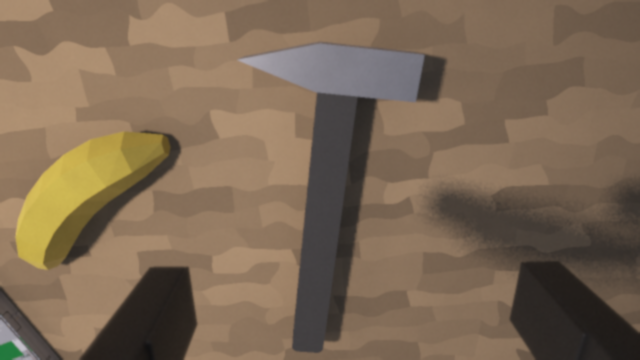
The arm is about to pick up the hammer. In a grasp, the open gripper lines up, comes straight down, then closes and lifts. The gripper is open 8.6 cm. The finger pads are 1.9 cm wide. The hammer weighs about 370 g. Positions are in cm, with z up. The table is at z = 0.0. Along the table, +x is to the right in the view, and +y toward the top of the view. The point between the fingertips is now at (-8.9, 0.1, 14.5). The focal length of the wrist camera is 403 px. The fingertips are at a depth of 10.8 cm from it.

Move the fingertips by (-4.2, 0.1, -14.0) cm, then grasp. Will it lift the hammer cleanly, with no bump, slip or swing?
No.

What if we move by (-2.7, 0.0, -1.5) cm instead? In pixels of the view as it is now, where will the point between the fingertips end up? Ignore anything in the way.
(259, 262)

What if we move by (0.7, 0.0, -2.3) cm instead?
(369, 248)

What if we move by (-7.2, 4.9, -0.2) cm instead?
(43, 111)

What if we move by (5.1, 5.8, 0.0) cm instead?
(597, 71)

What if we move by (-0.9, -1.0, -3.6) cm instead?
(319, 253)

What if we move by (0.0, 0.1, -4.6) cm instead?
(343, 213)
